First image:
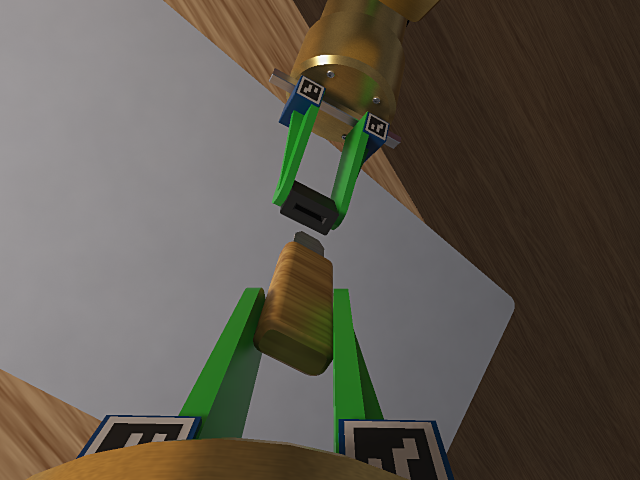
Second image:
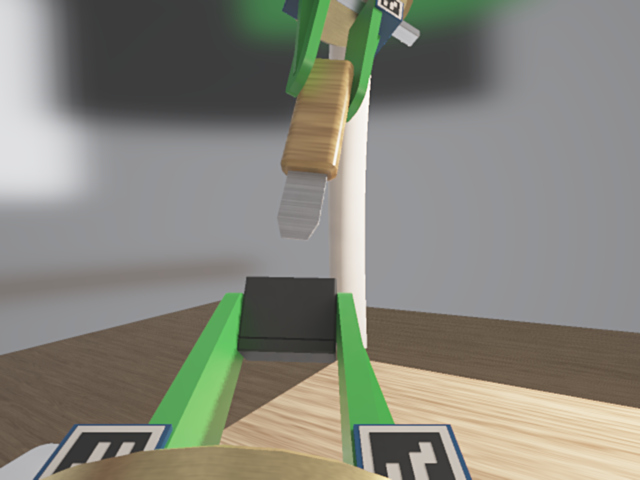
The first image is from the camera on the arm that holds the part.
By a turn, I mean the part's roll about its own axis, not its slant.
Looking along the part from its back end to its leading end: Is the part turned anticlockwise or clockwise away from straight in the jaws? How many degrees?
30 degrees clockwise
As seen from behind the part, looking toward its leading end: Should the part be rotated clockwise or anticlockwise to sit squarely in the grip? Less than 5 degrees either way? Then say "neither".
anticlockwise
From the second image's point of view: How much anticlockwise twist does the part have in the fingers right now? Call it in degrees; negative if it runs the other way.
30
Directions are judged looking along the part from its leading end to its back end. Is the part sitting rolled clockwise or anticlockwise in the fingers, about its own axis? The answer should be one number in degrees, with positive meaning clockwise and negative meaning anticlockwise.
-30
